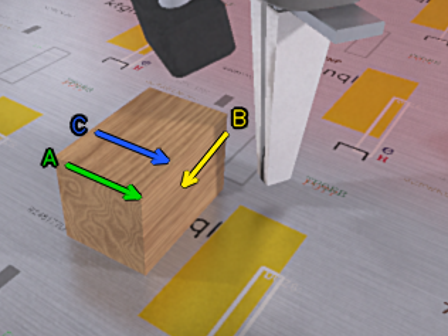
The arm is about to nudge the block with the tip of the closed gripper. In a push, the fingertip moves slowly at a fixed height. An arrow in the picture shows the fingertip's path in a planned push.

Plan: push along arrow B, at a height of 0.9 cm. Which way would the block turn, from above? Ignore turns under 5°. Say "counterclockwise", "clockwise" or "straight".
clockwise
